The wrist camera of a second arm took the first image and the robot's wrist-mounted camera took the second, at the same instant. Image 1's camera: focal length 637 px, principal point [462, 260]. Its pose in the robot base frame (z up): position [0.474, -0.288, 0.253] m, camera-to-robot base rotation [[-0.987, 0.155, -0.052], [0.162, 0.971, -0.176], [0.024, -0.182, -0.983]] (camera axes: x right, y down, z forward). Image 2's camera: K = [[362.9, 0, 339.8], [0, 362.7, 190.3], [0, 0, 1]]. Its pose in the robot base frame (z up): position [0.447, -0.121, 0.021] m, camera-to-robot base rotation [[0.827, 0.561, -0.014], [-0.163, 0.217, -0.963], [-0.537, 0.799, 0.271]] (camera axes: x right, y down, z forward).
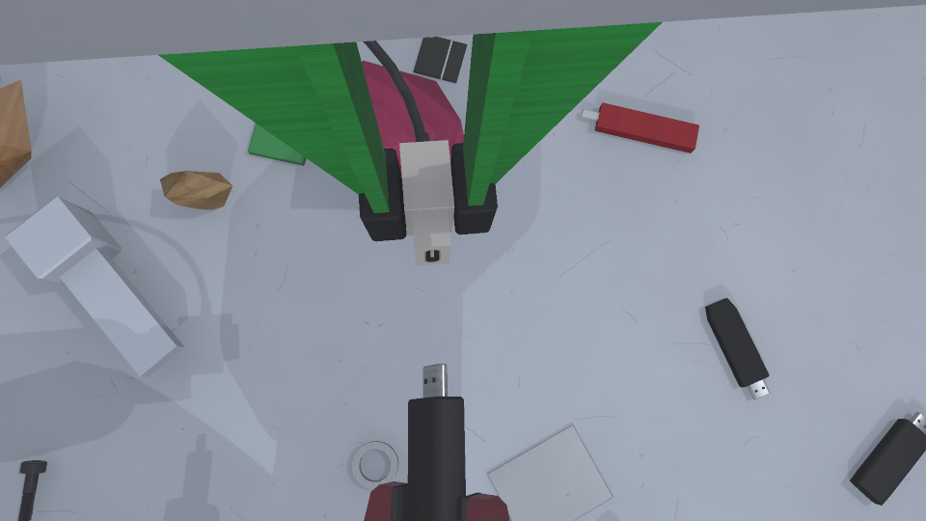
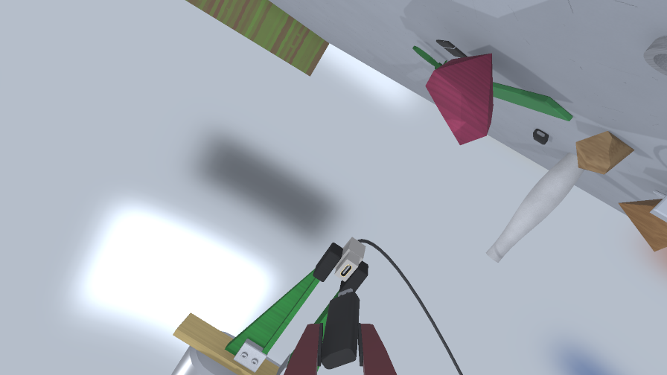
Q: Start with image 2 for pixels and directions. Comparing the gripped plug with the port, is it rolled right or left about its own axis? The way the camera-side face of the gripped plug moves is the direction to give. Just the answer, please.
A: right
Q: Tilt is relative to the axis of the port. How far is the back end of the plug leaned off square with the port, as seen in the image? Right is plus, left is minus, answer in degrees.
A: 4.6°
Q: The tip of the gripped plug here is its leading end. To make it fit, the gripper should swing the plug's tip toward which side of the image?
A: Right
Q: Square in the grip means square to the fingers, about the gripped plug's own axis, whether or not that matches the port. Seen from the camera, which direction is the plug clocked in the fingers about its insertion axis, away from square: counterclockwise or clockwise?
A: counterclockwise
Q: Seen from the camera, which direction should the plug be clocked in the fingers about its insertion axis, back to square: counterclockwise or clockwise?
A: clockwise
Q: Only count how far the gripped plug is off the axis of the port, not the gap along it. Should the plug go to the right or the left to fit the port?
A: It should go to the left.
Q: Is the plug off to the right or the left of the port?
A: It's off to the right.
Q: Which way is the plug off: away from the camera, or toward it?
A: toward
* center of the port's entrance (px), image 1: [432, 256]
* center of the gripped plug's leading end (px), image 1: [434, 365]
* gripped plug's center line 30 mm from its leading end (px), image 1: [436, 512]
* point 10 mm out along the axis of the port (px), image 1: [436, 299]
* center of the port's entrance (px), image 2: [346, 270]
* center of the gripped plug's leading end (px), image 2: [345, 292]
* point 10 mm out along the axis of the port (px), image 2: [343, 280]
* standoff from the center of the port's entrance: 24 mm
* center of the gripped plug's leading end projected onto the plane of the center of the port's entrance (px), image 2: [351, 267]
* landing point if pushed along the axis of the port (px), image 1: [426, 261]
